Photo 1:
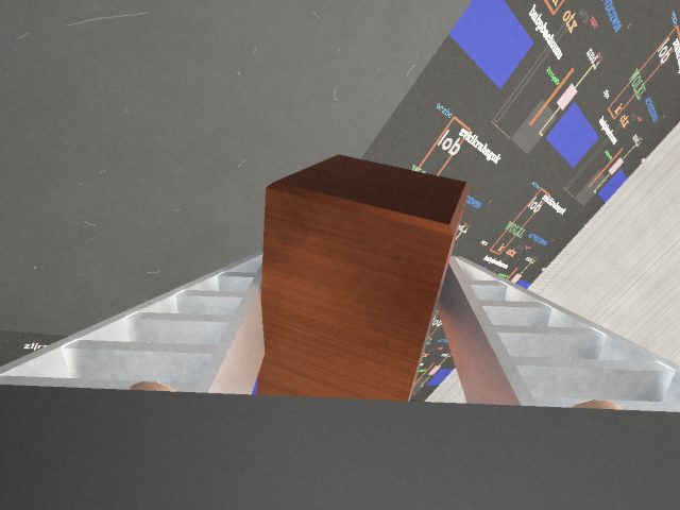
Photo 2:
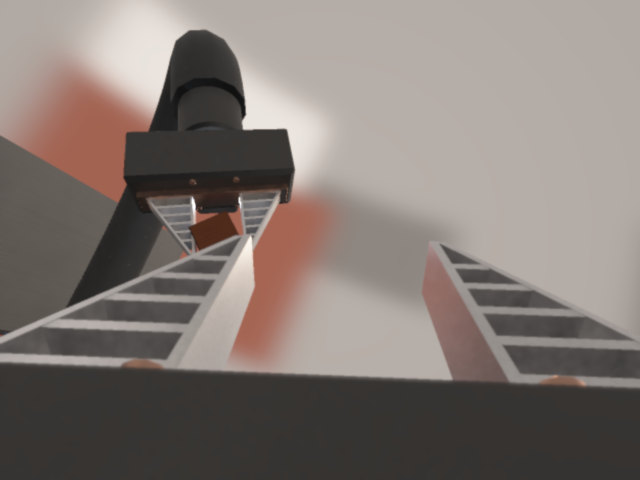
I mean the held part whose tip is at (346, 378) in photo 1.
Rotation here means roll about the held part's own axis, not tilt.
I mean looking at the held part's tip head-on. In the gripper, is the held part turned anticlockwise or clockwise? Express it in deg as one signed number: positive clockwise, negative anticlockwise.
-19
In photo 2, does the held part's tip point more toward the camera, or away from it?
toward
